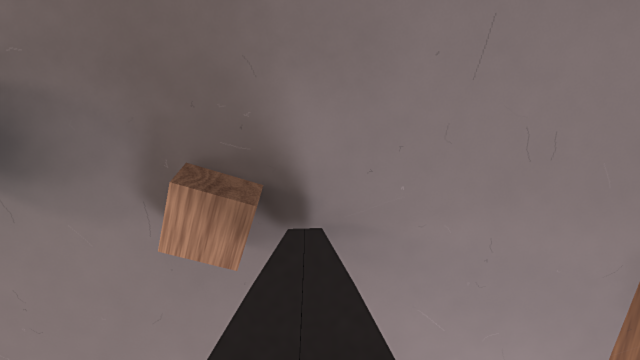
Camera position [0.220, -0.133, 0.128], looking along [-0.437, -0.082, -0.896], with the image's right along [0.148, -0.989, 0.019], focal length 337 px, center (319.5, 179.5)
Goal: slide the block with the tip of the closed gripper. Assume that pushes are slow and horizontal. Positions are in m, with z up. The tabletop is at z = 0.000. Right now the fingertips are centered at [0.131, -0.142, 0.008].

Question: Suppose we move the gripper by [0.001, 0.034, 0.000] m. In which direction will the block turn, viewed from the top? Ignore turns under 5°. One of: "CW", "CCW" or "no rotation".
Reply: CW

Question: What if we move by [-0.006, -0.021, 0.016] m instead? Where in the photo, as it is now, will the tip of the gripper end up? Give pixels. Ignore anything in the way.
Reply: [355, 281]
